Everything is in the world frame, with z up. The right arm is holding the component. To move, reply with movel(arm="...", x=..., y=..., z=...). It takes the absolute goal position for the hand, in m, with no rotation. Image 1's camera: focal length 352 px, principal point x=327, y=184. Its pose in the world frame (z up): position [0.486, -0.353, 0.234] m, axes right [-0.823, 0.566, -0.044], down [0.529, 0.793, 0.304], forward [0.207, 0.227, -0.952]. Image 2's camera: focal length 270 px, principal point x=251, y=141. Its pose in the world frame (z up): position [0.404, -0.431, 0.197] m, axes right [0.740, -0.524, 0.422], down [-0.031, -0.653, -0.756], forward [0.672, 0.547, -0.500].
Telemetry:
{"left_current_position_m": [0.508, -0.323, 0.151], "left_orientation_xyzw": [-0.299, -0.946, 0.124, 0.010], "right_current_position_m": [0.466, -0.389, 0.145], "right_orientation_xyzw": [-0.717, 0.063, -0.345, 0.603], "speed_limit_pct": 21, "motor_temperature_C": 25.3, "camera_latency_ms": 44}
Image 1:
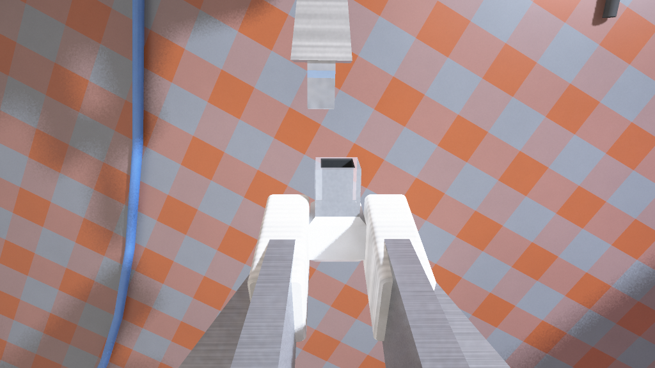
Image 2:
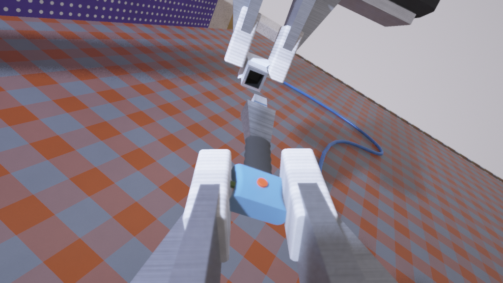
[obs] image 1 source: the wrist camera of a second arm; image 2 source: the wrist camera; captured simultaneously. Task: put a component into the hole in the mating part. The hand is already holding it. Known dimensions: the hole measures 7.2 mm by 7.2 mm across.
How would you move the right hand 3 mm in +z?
movel(arm="right", x=0.466, y=-0.389, z=0.148)
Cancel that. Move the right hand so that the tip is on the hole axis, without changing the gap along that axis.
movel(arm="right", x=0.463, y=-0.387, z=0.150)
